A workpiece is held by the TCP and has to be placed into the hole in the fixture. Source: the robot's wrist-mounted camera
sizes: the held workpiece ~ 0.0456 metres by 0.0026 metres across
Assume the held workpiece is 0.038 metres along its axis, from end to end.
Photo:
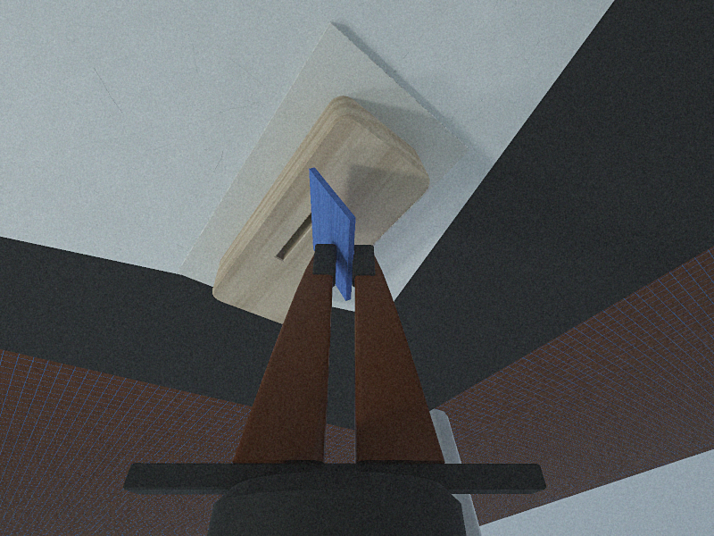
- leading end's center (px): [313, 212]
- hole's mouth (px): [303, 229]
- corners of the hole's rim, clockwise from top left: [326, 194], [334, 199], [283, 260], [275, 257]
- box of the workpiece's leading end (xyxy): [308, 167, 317, 249]
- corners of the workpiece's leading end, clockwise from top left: [308, 168], [314, 167], [317, 247], [313, 249]
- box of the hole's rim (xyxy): [275, 194, 334, 260]
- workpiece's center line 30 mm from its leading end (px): [341, 252]
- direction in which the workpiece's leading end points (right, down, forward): [-0.46, -0.65, 0.60]
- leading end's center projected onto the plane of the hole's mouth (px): [313, 201]

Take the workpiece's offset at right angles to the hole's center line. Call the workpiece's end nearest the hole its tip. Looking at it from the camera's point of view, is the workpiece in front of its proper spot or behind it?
front

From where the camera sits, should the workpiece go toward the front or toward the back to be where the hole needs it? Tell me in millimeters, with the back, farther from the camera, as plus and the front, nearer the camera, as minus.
+17 mm

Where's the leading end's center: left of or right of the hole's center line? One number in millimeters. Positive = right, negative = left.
5

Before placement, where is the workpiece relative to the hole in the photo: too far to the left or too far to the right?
It's too far to the right.

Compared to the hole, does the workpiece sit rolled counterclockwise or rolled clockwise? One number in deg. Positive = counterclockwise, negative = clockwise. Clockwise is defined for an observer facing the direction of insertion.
36.7
